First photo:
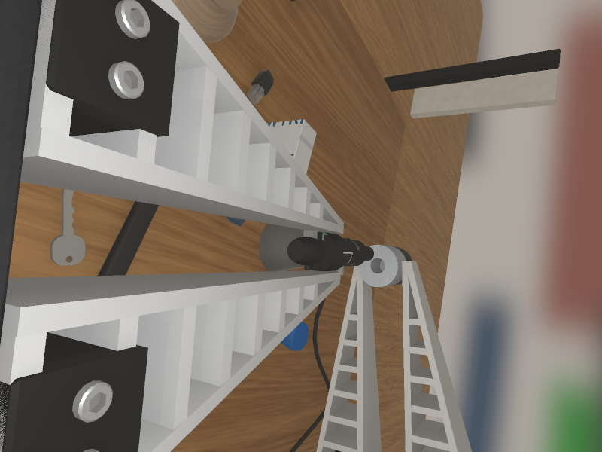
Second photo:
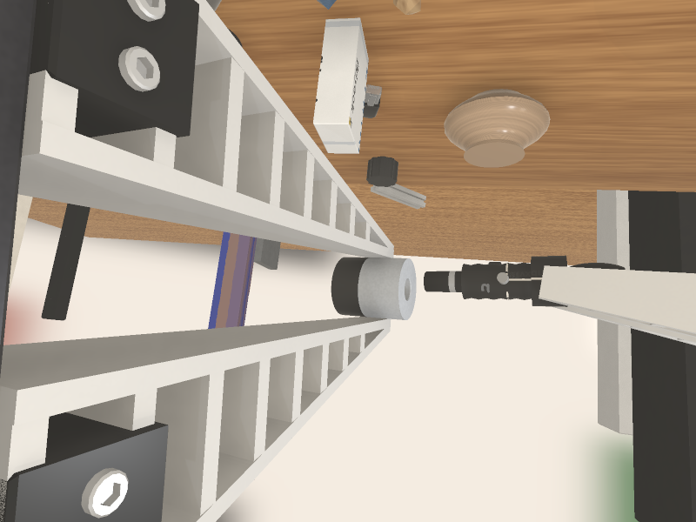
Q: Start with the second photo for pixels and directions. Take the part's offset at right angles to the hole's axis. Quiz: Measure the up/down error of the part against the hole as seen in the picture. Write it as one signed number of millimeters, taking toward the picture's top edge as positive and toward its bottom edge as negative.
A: +3 mm
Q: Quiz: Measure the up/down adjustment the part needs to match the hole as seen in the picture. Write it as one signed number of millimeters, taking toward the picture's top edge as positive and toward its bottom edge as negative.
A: -3 mm
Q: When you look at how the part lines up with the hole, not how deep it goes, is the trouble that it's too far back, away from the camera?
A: Yes
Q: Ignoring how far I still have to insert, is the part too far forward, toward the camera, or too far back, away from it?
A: It's too far back.
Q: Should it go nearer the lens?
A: Yes
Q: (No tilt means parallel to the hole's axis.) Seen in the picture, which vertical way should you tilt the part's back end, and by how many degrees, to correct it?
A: Down, 3°
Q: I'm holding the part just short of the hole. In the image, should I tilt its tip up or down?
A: Up
